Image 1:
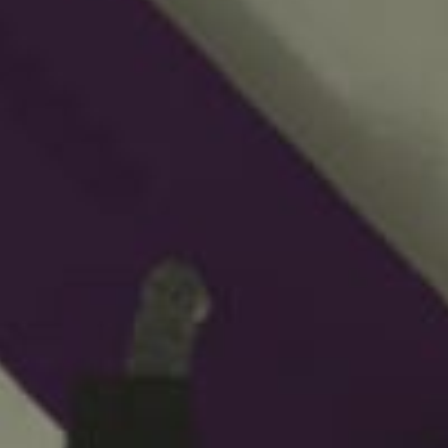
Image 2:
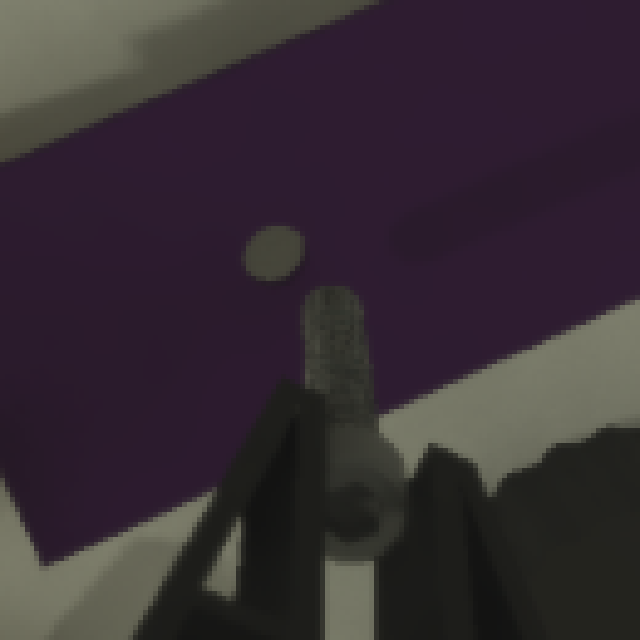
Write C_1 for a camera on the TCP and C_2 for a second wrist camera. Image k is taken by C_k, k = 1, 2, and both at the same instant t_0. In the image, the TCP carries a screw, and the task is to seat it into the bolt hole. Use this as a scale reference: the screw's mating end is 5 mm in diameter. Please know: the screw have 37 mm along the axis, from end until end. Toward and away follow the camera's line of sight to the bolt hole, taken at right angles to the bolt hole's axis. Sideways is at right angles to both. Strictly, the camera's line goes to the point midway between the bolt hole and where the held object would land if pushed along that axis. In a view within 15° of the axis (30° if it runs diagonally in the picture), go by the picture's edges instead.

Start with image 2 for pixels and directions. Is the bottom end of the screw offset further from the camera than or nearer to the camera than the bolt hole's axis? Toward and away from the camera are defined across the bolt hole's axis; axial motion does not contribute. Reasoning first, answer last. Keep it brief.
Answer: Image 2: tip at x=332, y=311, bolt hole at x=276, y=256
Image 1: tip at x=173, y=286, bolt hole at x=179, y=303
Let g be the gap along the axis, d the offset away from image 2's camera, and s the offset to the right in image 2
s ≈ 1.8 mm
In image 2 it looks 6.0 mm out along the axis: 0.42 g + 0.91 d - 0.01 s = 6.0
In image 1 it looks -1.1 mm out along the axis: 0.27 g - 0.94 d - 0.2 s = -1.1
Solving: g = 7.8 mm, d = 3.0 mm
Answer: Further
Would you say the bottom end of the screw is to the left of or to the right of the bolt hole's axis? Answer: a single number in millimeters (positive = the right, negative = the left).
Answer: 1.8
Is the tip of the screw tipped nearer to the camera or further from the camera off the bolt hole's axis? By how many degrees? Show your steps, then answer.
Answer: Tip at x=332, y=311
30 mm back along its center line: x=348, y=468
If it were straight, that would be at x=432, y=483
The difference has a component of 51.0 px nearer to the camera
At about 12.87 px/mm, that's 51.0 / 12.87 = 4.0 mm
Its tail end leans asin(4.0 / 30) = 8° that way, so its tip points further from the camera
Answer: Further, 8°
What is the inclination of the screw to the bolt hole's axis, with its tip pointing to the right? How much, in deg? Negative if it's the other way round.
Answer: 9
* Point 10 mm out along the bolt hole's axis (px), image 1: x=165, y=331
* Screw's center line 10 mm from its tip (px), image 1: x=163, y=337
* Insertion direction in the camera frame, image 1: [0.14, -0.11, 0.98]
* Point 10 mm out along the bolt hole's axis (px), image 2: x=302, y=303
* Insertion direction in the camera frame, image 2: [-0.24, -0.25, 0.94]
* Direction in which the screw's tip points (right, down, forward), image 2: [-0.04, -0.21, 0.98]
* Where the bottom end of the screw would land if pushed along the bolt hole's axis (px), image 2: x=311, y=274
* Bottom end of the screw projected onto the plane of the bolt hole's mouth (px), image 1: x=184, y=266
